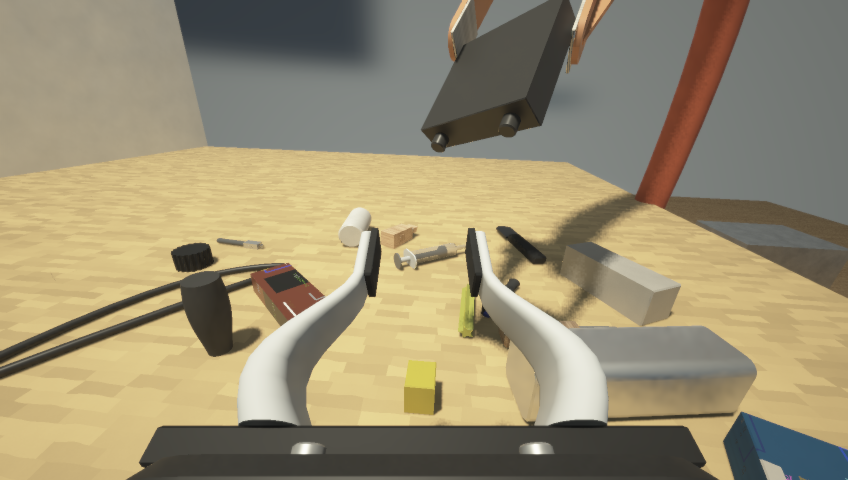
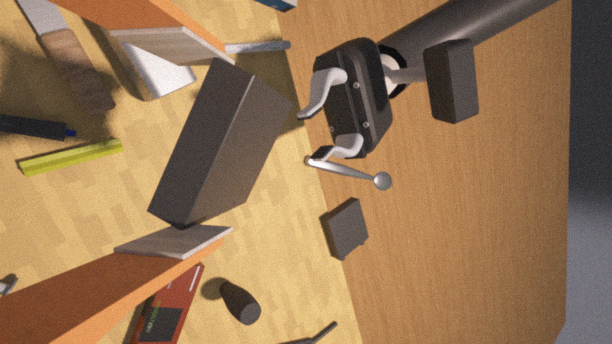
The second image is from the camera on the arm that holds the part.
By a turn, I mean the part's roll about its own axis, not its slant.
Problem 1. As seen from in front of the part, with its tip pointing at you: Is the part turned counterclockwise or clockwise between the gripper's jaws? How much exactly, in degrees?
Counterclockwise, 25°
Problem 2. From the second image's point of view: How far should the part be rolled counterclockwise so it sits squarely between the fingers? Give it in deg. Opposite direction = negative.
25
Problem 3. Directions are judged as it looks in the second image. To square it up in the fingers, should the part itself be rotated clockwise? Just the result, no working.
No
